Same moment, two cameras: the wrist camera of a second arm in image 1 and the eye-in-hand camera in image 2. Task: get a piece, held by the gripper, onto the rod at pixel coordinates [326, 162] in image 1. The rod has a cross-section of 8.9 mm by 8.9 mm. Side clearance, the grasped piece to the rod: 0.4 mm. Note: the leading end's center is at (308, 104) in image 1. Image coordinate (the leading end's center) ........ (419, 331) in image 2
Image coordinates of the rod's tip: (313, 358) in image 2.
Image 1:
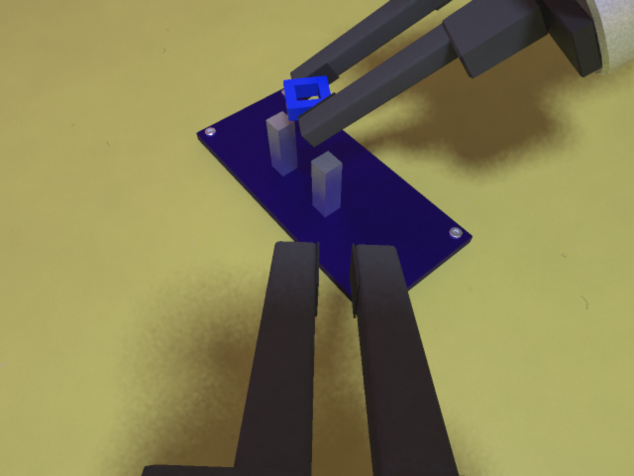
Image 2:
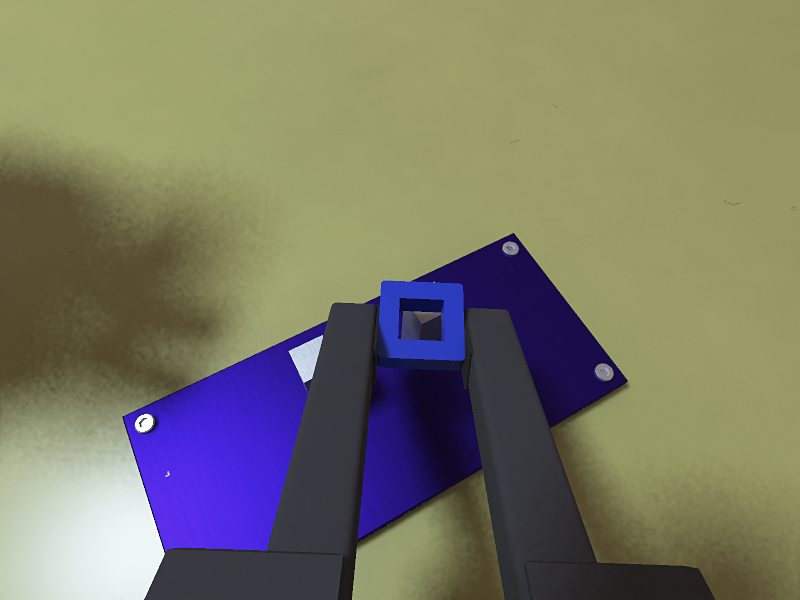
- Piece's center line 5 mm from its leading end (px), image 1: (307, 94)
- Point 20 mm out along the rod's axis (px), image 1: (326, 123)
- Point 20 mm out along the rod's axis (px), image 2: (301, 323)
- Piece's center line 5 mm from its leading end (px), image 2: (421, 321)
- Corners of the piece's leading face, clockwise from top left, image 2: (381, 293), (459, 297), (460, 371), (377, 367)
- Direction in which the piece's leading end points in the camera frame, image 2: [-0.03, 0.46, 0.89]
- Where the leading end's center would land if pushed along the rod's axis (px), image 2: (417, 346)
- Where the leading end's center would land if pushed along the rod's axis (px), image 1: (308, 121)
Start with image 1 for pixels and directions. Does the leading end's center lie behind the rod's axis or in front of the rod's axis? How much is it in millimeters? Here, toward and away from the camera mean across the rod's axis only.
Behind, 23.9 mm
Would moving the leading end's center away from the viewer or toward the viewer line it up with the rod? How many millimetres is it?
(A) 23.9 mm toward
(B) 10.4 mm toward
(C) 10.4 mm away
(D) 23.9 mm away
A
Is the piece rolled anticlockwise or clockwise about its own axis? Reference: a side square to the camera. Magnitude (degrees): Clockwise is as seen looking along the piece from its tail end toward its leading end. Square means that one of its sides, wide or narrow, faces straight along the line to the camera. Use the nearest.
Anticlockwise, 6.1 degrees
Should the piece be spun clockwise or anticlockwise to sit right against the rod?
anticlockwise
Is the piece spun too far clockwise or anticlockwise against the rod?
clockwise
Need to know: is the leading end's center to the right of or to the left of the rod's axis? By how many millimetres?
Left, 7.2 mm
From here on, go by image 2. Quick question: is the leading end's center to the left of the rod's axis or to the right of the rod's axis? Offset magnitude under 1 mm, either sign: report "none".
Right
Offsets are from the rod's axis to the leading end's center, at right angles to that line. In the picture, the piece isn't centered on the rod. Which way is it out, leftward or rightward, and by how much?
Rightward, 25.0 mm
